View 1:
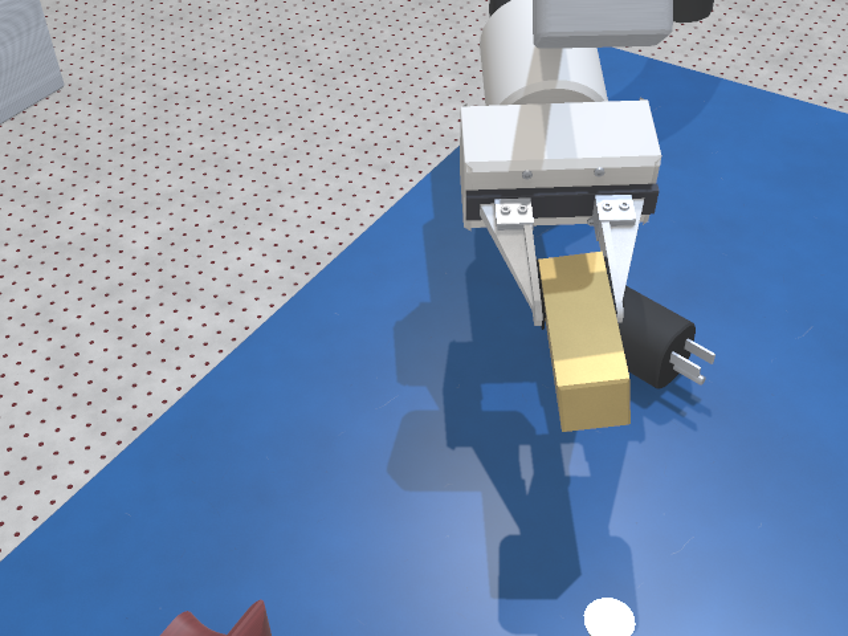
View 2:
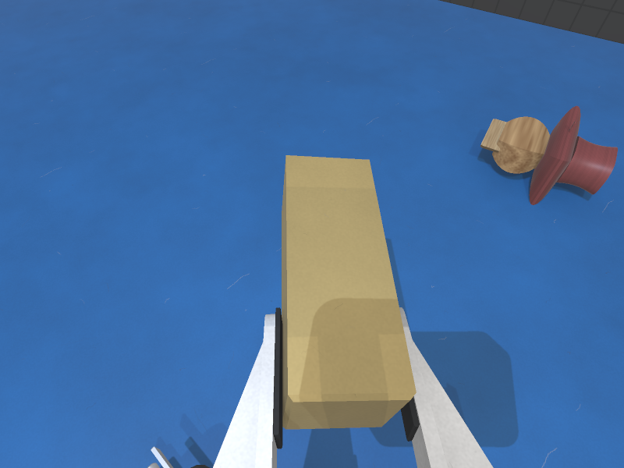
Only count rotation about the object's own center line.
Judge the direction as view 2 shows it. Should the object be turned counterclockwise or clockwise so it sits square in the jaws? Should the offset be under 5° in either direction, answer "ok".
Counterclockwise
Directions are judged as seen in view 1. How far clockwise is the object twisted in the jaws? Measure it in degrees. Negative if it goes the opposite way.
-7
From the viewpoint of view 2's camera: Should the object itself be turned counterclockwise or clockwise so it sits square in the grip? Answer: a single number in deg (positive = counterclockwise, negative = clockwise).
7
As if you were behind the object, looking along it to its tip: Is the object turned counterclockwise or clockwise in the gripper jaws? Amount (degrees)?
7° clockwise
